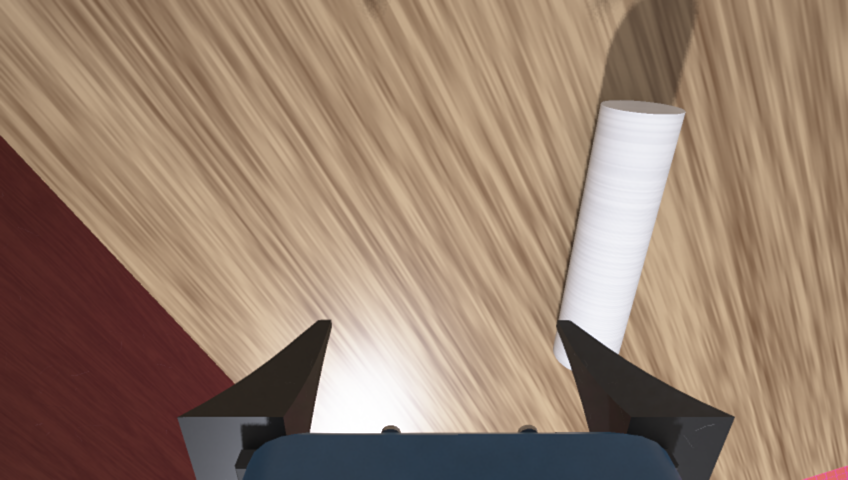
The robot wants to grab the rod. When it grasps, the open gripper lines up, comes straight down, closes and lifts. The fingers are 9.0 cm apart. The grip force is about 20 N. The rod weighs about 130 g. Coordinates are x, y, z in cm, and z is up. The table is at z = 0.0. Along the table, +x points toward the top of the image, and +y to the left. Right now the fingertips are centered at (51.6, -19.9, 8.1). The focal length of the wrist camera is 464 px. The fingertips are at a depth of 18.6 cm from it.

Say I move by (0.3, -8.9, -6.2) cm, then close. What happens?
It's held firmly, and lifts cleanly.

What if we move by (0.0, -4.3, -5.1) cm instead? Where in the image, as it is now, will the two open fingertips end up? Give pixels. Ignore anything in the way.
(436, 261) and (615, 261)

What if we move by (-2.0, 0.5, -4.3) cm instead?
(339, 303) and (519, 303)

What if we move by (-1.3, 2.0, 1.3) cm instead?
(276, 370) and (509, 370)
